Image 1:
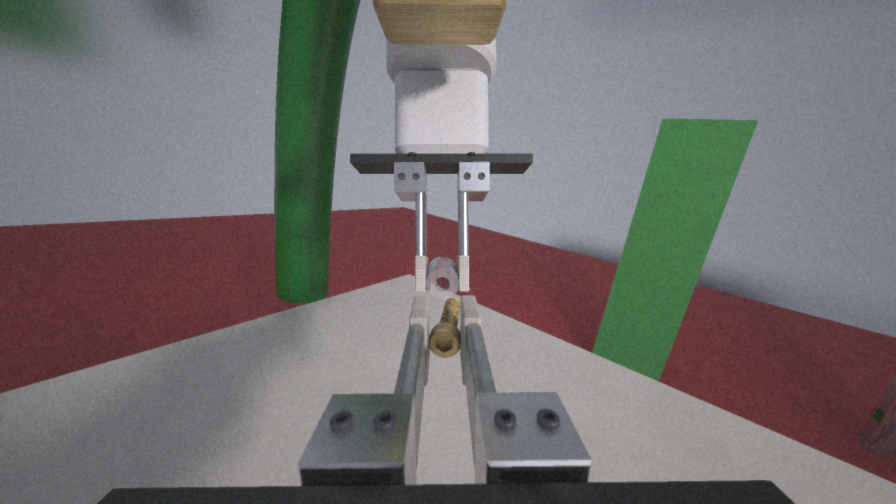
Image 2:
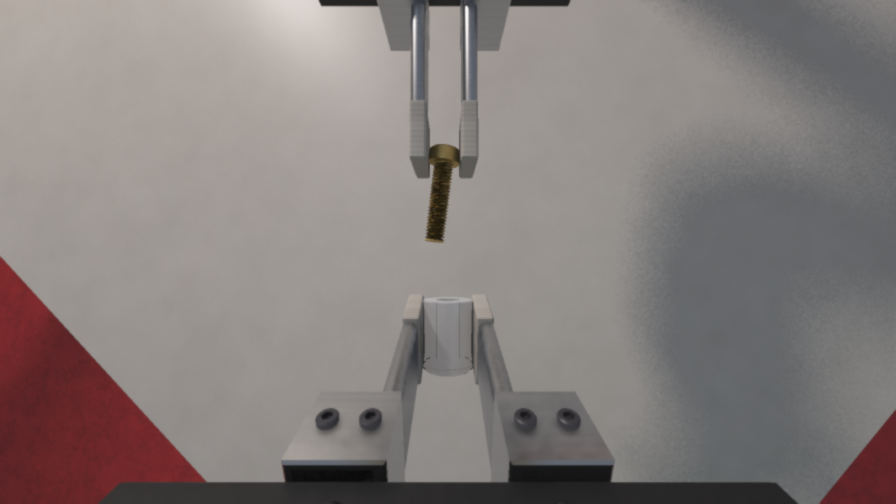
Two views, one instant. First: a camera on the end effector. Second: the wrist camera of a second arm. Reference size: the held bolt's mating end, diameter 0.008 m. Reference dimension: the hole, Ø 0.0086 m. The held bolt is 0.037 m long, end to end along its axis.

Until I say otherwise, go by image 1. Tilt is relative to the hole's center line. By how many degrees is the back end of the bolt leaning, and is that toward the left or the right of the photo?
7°, toward the left.

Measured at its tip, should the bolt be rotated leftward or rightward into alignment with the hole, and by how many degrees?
Leftward, 7°

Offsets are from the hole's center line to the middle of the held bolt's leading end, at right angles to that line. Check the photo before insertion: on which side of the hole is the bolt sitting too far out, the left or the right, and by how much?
The right, 5.3 mm

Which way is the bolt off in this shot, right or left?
It's off to the right.

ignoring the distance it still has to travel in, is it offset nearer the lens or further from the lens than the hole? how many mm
further from the lens, 2.7 mm
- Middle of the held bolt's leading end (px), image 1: x=452, y=304
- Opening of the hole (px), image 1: x=442, y=284
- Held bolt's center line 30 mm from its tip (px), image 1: x=446, y=335
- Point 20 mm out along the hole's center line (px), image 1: x=441, y=298
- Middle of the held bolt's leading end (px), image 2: x=434, y=241
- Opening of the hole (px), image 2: x=448, y=299
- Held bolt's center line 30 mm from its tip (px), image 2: x=443, y=166
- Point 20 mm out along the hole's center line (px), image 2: x=448, y=246
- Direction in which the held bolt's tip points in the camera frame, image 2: [-0.12, 0.99, -0.03]
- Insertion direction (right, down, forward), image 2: [0.00, 1.00, -0.04]
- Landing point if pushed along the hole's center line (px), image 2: x=434, y=298
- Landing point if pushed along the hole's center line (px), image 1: x=451, y=288

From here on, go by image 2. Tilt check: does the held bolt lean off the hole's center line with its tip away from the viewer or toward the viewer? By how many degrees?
0°

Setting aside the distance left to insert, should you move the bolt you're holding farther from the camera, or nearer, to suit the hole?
Nearer
